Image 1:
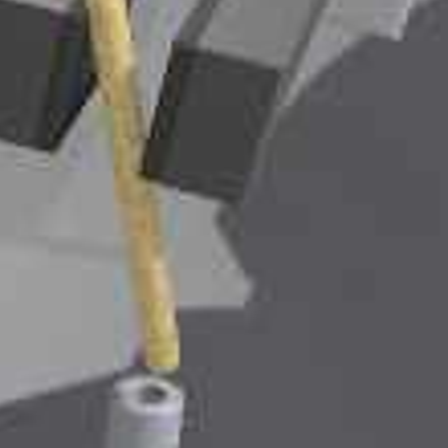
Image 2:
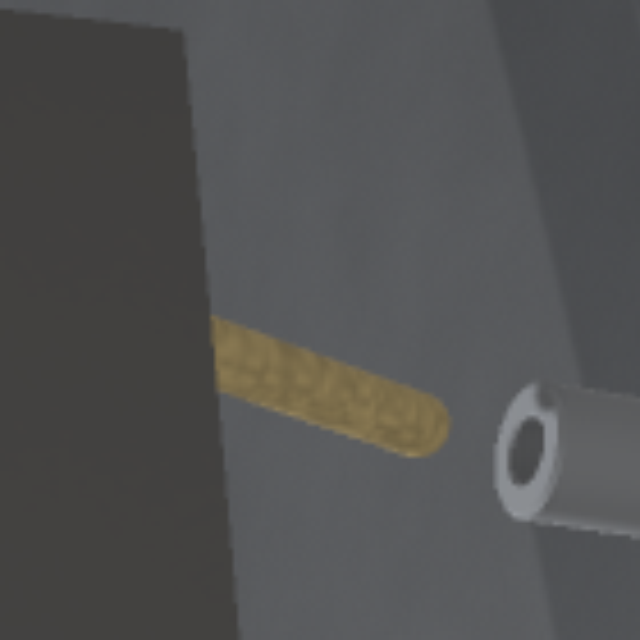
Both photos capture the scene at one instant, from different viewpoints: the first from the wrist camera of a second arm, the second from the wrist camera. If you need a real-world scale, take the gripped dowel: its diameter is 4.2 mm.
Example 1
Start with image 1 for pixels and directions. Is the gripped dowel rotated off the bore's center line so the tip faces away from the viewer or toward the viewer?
Toward

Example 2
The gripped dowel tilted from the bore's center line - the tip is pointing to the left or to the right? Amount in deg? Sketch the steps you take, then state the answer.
Tip at (165, 372)
30 mm back along its center line: (127, 139)
If it were straight, that would be at (191, 144)
The difference has a component of 64.7 px to the left
At about 8.91 px/mm, that's 64.7 / 8.91 = 7.3 mm
Its back end leans asin(7.3 / 30) = 14° that way, so its tip points to the right
So: Right, 14°

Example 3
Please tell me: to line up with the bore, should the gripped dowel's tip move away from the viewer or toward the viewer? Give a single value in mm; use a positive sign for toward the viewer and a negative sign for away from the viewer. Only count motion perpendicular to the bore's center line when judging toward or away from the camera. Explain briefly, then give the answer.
Image 1: tip at (165, 372), bore at (147, 392)
Image 2: tip at (441, 433), bore at (525, 449)
Let g be the gap along the axis, d the offset away from image 1's camera, and s the offset to the right in image 1
s ≈ 1.9 mm
In image 1 it looks 2.7 mm out along the axis: 0.86 g + 0.52 d = 2.7
In image 2 it looks 5.6 mm out along the axis: 0.89 g - 0.36 d + 0.3 s = 5.6
Solving: g = 4.6 mm, d = -2.5 mm
So: -2.5

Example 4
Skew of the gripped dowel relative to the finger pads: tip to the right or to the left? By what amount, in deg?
Right, 23°
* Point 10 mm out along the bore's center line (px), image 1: (155, 323)
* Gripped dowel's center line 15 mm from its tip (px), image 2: (261, 369)
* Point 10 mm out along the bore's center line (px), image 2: (387, 426)
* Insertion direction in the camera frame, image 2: [0.95, 0.20, 0.22]
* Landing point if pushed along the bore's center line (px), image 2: (504, 443)
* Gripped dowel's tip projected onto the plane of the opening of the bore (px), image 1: (161, 404)
